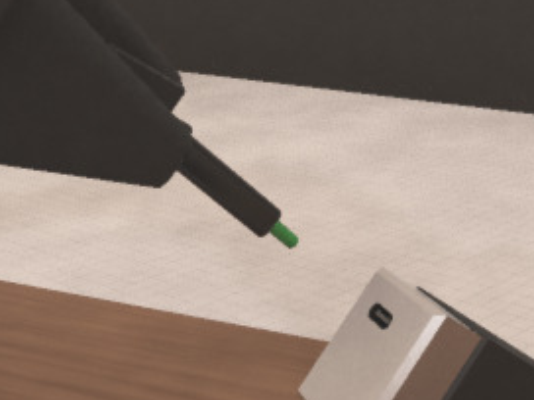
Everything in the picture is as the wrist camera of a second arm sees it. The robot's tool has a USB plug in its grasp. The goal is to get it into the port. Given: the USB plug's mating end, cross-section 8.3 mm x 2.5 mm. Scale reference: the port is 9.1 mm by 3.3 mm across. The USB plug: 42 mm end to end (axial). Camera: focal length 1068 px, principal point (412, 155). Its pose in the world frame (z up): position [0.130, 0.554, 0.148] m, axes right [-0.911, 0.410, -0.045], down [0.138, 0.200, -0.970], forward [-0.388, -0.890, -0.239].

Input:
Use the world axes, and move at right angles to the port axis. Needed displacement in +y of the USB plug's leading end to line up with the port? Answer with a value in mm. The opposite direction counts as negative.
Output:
+3.2

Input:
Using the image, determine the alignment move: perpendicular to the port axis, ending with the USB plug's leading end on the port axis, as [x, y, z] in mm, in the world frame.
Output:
[1.9, 3.2, -2.3]

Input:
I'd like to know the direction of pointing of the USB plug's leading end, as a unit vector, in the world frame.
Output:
[-0.68, -0.05, -0.73]

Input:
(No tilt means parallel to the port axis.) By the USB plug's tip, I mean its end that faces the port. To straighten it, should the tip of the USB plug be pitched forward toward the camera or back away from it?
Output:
The tip should be pitched forward toward the camera.

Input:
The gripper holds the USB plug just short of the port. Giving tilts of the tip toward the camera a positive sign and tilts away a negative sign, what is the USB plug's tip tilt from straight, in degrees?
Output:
-3°

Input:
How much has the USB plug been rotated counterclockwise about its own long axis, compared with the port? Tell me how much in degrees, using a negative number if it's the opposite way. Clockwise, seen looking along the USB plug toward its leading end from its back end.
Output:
-1

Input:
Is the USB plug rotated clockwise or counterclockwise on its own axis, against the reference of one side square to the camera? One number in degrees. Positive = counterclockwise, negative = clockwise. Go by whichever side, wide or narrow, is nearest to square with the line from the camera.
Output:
-1

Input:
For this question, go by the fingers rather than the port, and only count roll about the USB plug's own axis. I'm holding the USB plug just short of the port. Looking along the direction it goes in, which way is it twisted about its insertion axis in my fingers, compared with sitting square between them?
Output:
Counterclockwise

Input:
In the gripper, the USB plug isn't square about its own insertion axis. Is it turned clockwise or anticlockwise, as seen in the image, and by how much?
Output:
anticlockwise, 15°

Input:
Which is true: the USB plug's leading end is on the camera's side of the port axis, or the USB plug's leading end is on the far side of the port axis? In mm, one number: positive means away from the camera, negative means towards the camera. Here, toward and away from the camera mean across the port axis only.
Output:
+3.0

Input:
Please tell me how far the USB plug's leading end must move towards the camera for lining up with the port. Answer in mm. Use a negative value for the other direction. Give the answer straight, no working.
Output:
+3.0

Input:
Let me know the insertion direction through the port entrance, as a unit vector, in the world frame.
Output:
[-0.77, 0.00, -0.64]
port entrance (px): (380, 315)
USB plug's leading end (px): (288, 238)
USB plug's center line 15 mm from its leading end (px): (226, 187)
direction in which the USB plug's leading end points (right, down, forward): [0.63, 0.61, 0.48]
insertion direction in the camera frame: [0.73, 0.52, 0.45]
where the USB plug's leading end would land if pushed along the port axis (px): (382, 296)
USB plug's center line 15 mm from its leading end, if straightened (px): (218, 195)
